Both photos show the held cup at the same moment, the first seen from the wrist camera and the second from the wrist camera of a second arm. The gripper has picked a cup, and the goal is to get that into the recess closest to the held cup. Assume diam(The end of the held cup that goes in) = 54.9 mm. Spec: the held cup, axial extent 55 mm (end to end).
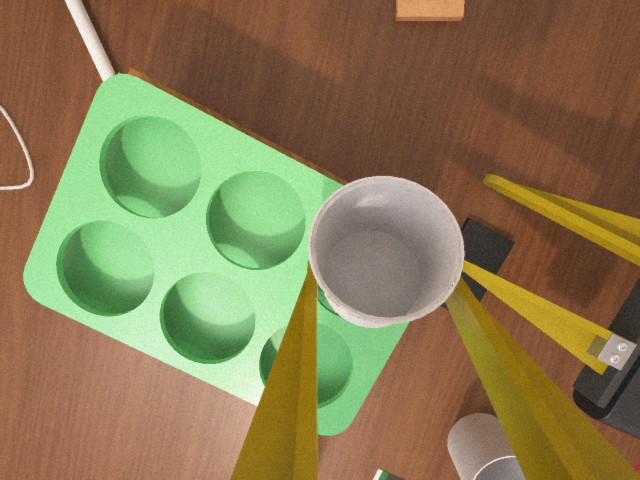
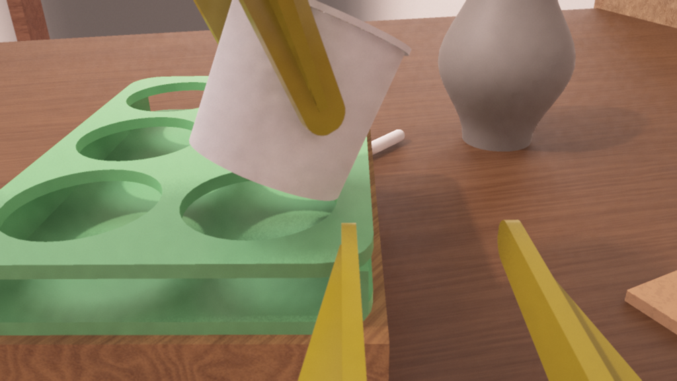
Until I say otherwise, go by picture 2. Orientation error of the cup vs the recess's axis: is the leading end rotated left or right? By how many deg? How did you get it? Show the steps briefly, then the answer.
Leading end at [265, 167]
50 mm back along its center line: [318, 29]
If it were straight, that would be at [253, 20]
The difference has a component of 66.0 px right
At about 3.11 px/mm, that's 66.0 / 3.11 = 21.2 mm
Its rear end leans asin(21.2 / 50) = 25° that way, so its leading end points left
=> left, 25 deg

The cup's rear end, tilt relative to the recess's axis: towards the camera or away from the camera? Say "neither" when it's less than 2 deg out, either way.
away

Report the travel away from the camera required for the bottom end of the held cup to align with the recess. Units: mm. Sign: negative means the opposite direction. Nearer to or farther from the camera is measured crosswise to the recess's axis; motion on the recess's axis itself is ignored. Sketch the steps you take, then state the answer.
Picture 2: leading end at [265, 167], recess at [259, 199]
Picture 1: leading end at [371, 276], recess at [357, 272]
Let g be the gap along the axis, d the offset away from picture 2's camera, and s the offset to the right in picture 2
s ≈ 3.3 mm
In picture 2 it looks 11.2 mm out along the axis: 0.89 g + 0.45 d = 11.2
In picture 1 it looks 5.0 mm out along the axis: 0.25 g - 0.64 d - 0.73 s = 5.0
Solving: g = 15.4 mm, d = -5.6 mm
=> 5.6

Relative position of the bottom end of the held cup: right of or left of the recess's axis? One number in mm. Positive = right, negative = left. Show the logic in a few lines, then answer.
Leading end at [265, 167], recess at [259, 199]
Gap along the axis ≈ 15.4 mm
Pushed straight in, it lands at [269, 206]
Its miss has a component of 9.1 px right
Scale that way ≈ 2.76 px/mm
Offset = 9.1 / 2.76 = 3.3 mm
=> 3.3
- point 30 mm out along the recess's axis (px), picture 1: [363, 286]
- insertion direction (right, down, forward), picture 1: [0.00, -0.14, 0.99]
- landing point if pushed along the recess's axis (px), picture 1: [367, 270]

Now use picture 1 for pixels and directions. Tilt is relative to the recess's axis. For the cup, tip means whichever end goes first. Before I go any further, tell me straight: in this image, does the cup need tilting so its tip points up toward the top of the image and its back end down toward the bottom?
Yes

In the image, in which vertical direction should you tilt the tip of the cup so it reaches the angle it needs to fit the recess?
Up

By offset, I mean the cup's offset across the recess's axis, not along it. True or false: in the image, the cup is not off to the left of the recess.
True

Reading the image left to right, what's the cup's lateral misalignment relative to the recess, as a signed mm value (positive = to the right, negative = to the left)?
+6.3 mm
